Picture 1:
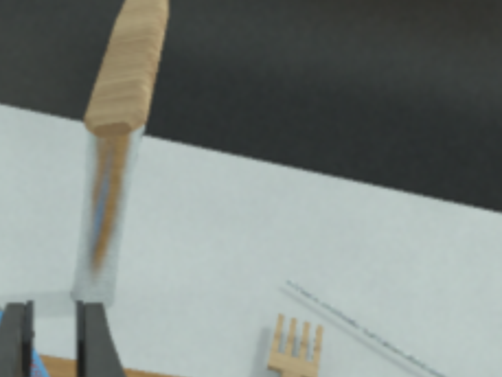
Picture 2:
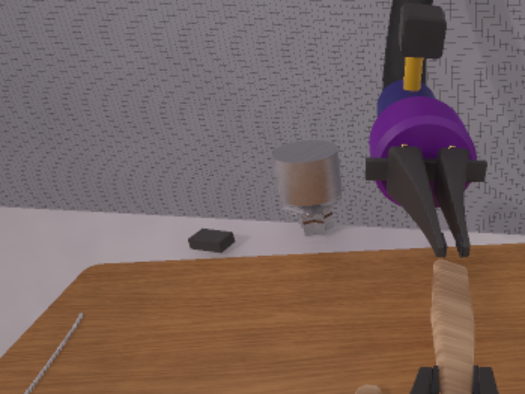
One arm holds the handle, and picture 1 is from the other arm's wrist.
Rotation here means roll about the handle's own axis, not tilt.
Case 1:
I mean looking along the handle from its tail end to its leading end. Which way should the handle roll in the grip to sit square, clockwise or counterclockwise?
counterclockwise
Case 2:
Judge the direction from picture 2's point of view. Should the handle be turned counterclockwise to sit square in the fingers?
yes
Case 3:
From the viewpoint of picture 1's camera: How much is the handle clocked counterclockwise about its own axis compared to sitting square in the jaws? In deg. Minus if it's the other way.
20
